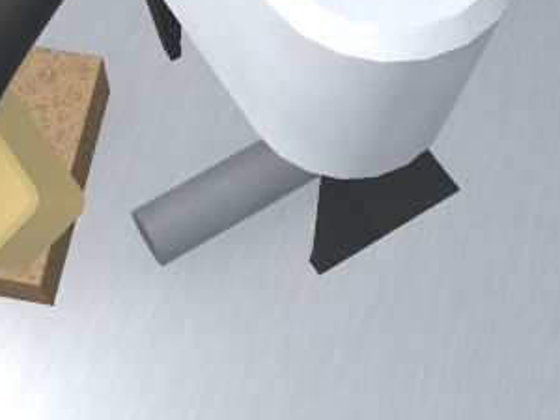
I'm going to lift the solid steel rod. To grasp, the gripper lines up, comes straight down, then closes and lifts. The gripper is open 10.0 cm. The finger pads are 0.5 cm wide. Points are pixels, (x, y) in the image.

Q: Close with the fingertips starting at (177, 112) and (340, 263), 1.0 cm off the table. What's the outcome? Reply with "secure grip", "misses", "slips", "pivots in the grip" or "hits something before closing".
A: secure grip
